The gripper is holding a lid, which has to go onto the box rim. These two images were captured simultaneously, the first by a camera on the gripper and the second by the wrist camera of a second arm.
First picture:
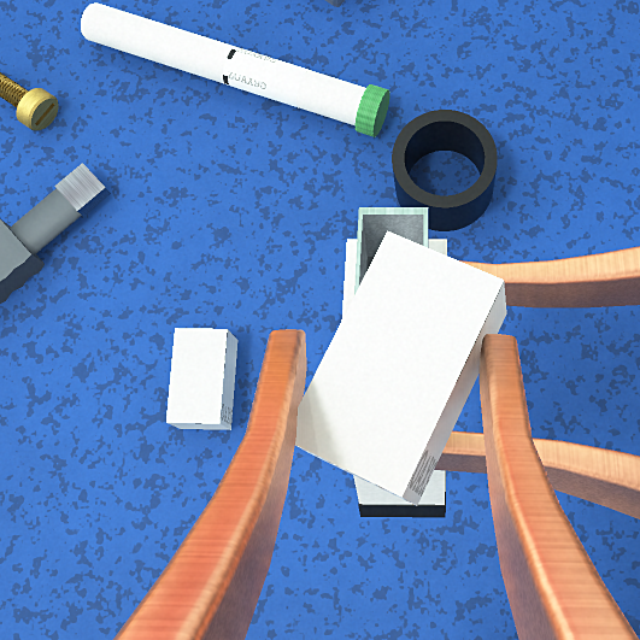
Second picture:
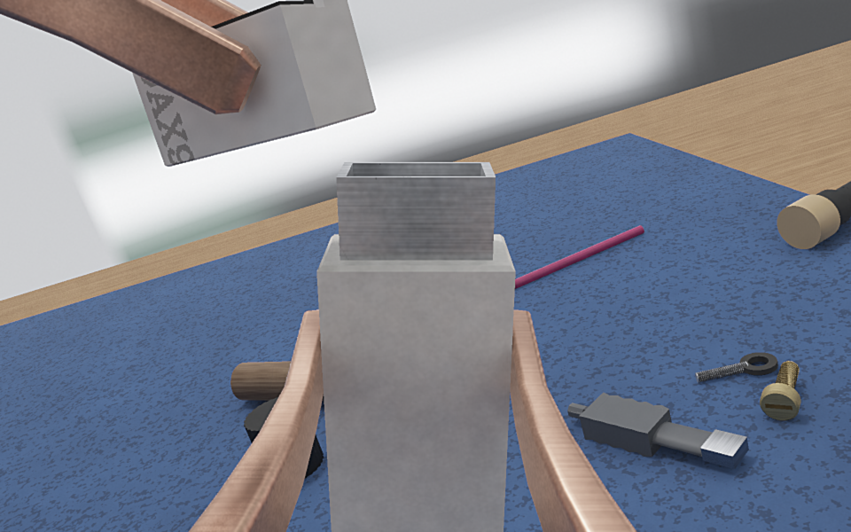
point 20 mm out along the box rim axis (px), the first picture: (384, 173)

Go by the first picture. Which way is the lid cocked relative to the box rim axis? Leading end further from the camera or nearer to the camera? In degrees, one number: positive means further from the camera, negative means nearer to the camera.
14.1

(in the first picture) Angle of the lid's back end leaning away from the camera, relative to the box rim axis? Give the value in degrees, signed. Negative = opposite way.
-14.1
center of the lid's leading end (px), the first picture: (410, 383)

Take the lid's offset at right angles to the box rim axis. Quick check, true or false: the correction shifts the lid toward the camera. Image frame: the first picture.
False

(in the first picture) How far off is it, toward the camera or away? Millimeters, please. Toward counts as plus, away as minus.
+18 mm
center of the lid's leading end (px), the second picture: (271, 140)

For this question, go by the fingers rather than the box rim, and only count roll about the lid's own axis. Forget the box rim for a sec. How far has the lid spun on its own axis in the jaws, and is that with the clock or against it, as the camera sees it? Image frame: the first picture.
24.7 degrees with the clock

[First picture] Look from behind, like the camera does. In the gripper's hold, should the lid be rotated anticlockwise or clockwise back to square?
It should be rotated anticlockwise by 24.7 degrees.
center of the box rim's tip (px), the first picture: (391, 269)
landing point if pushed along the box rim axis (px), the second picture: (273, 174)
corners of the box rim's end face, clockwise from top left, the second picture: (344, 162), (489, 162), (495, 177), (336, 177)
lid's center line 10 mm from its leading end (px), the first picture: (399, 365)
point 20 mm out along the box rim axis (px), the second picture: (415, 6)
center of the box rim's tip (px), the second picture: (416, 169)
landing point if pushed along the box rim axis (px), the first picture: (411, 399)

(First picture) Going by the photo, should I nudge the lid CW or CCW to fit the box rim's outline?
Nudge it 25.9° CCW.

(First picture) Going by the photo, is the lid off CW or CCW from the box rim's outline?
It's off 25.9° CW.
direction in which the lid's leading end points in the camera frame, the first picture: [0.11, 0.29, 0.95]
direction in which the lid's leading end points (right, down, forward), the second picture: [0.25, 0.94, 0.24]
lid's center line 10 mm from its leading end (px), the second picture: (246, 59)

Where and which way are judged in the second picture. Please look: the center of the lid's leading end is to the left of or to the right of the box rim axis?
left
